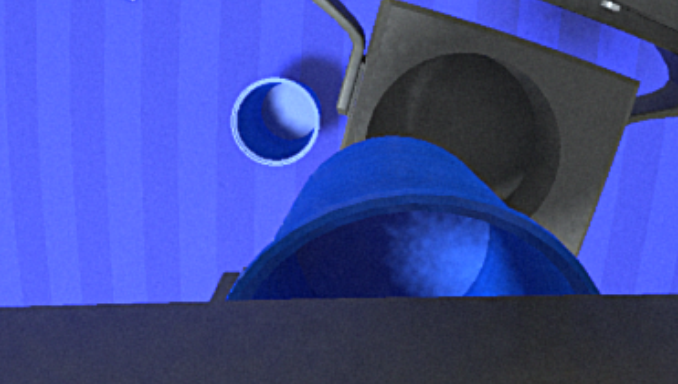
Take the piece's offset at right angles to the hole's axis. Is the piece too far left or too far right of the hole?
left
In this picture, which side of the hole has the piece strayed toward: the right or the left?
It has strayed toward the left.
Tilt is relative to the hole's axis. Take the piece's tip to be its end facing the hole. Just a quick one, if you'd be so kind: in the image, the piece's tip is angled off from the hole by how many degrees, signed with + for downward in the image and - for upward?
-2.1°
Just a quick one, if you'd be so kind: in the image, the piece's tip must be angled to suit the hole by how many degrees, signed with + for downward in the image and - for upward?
+2.1°
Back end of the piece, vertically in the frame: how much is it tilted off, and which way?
2.1°, down
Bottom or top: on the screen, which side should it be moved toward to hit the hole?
top
